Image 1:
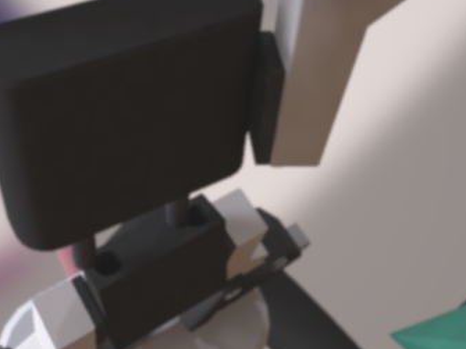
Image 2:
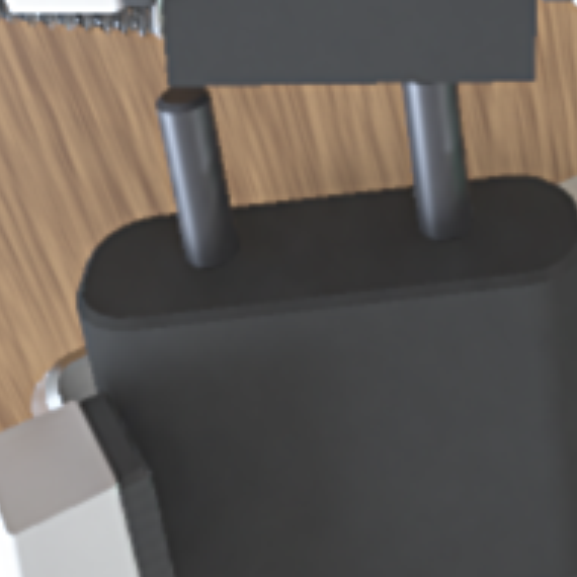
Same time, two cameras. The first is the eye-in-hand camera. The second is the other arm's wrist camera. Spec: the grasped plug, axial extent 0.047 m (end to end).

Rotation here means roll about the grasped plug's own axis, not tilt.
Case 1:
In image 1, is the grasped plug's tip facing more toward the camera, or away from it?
Away

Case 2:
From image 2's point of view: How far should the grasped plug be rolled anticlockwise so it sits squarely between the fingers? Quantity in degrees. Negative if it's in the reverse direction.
27.8

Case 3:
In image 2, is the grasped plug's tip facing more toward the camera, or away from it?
Toward

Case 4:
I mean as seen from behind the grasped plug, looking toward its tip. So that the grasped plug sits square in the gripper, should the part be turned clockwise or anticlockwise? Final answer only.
Clockwise
